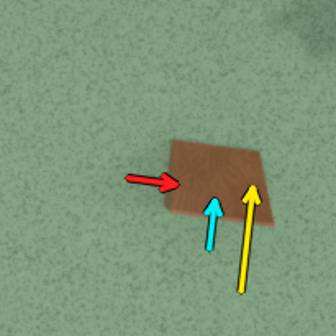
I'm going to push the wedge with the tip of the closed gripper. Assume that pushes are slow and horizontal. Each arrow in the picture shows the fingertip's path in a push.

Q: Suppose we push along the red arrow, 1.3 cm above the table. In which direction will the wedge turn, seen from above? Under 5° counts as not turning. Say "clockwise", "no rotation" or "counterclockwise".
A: no rotation
